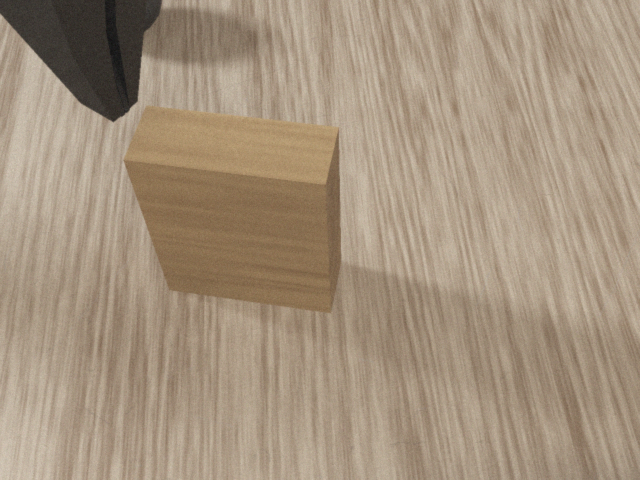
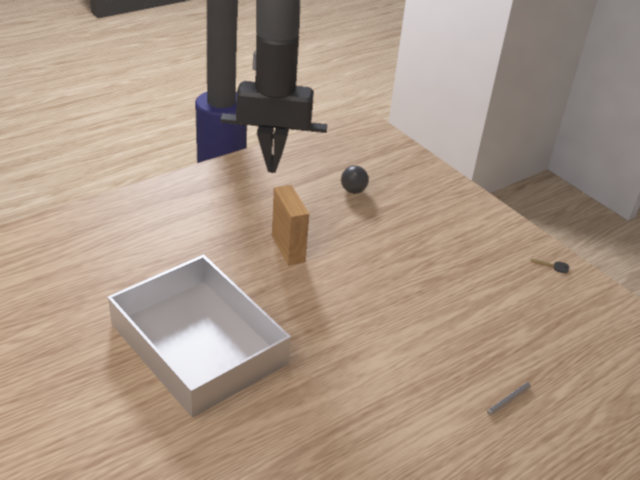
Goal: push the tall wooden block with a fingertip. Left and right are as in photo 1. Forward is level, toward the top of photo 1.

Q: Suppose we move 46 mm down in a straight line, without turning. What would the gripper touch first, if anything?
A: The tall wooden block
